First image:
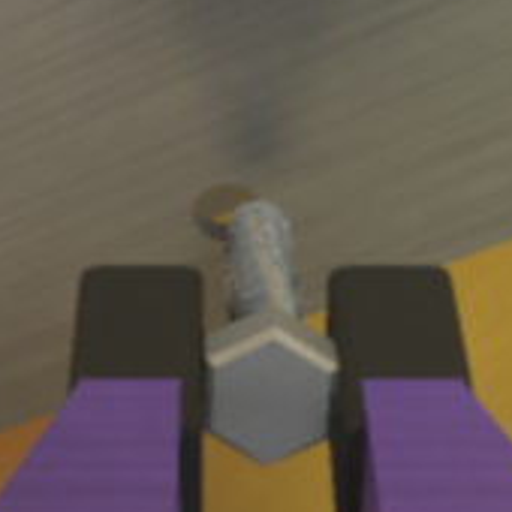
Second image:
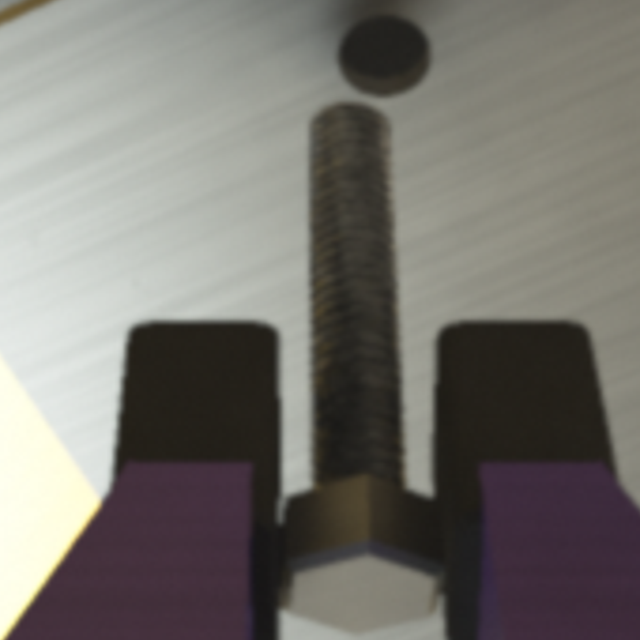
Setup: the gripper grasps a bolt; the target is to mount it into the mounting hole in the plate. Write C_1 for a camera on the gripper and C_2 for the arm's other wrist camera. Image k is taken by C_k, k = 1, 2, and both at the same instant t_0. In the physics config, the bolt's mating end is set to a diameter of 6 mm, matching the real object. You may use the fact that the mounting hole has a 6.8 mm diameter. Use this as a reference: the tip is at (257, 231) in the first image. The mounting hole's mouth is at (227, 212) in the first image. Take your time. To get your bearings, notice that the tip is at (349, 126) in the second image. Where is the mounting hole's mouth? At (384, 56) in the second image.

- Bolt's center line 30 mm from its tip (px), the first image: (267, 368)
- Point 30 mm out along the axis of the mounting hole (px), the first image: (225, 446)
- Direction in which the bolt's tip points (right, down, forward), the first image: [0.00, -0.17, 0.99]
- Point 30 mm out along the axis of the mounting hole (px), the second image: (411, 302)
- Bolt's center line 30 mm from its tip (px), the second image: (359, 508)
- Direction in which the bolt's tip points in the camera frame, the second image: [0.00, -0.70, 0.72]
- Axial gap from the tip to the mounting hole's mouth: 6 mm
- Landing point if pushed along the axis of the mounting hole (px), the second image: (346, 85)
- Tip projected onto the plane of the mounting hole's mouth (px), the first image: (256, 193)
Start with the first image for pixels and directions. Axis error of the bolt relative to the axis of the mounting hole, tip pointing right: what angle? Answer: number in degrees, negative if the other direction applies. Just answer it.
-1
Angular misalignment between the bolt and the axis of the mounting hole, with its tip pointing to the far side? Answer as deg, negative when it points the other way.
19
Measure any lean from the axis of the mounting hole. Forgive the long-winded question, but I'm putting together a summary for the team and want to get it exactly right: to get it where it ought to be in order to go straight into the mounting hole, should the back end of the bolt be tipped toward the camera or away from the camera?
Away
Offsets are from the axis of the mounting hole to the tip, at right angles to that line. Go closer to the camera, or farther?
Farther.
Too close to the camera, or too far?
Too close.
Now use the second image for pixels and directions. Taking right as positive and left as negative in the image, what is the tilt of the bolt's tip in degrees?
3°
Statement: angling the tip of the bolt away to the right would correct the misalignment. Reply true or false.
false
